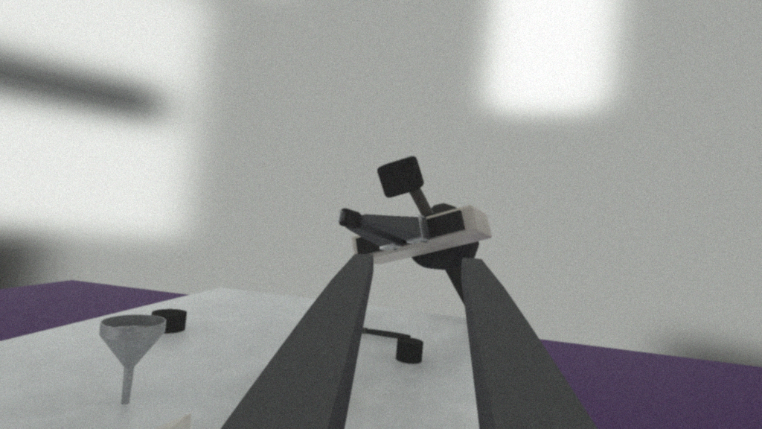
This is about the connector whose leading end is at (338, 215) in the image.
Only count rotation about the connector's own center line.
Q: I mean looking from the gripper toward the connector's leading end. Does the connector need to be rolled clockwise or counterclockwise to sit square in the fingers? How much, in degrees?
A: 19° clockwise
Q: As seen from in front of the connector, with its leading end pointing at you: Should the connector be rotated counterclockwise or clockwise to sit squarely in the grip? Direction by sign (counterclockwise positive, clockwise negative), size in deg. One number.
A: 19
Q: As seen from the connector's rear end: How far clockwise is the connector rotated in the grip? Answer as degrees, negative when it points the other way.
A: -19
